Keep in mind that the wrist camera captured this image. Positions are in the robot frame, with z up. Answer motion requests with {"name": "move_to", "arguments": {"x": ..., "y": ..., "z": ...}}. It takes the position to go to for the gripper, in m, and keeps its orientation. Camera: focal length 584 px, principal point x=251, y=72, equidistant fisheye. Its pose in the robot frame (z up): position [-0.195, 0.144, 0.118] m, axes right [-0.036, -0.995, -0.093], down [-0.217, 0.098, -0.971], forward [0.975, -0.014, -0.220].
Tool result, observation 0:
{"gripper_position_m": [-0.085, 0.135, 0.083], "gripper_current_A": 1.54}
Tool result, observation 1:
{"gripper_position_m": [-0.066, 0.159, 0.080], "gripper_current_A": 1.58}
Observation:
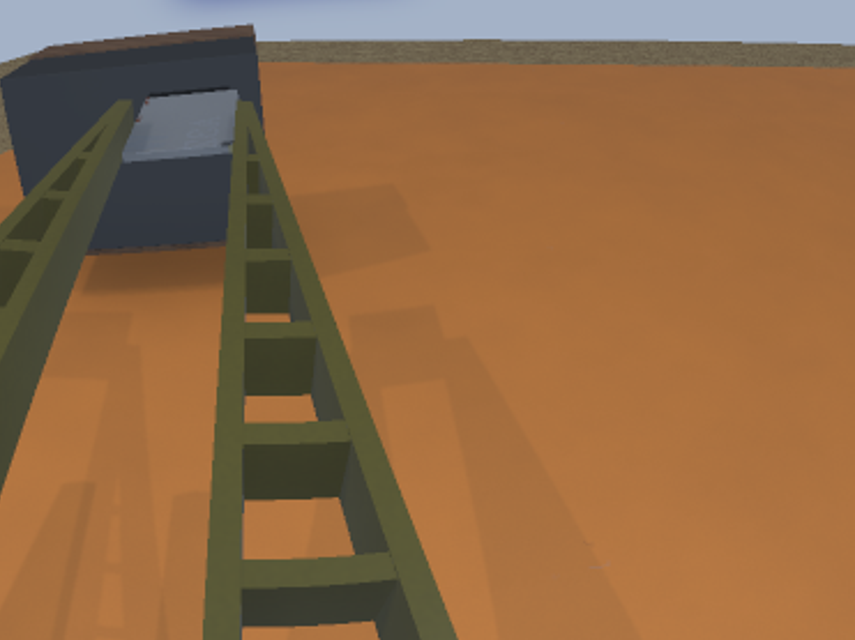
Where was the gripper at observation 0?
[-0.085, 0.135, 0.083]
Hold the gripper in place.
{"name": "move_to", "arguments": {"x": -0.066, "y": 0.159, "z": 0.080}}
